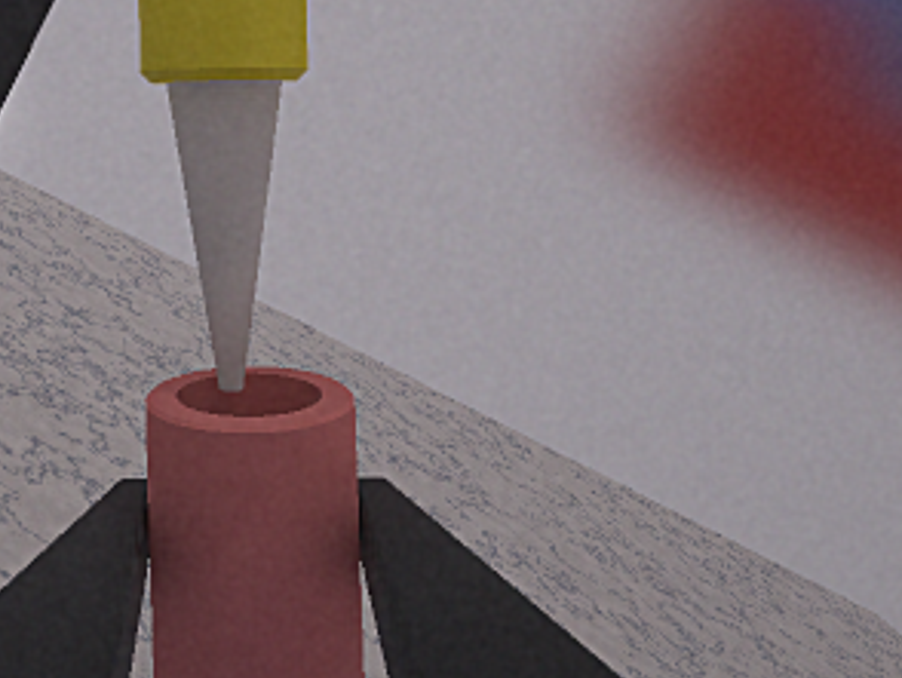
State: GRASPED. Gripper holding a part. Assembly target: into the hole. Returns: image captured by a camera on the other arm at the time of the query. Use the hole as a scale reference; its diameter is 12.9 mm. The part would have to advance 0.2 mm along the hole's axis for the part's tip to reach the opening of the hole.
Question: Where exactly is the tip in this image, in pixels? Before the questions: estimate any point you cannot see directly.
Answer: (231, 388)

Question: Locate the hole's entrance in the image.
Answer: (249, 393)

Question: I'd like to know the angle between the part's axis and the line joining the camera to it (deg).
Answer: 78.2°

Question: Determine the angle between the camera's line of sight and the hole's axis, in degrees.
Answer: 73.5°

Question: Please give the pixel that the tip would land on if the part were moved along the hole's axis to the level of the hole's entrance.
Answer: (231, 391)

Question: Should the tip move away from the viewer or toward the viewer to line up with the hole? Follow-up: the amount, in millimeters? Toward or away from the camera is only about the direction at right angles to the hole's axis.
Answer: toward, 1 mm

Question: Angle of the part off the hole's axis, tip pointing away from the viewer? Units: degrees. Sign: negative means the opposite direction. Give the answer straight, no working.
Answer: -4.4

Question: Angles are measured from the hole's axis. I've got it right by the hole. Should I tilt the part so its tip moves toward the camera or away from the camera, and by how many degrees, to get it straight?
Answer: Tip away from the camera, 4.4°
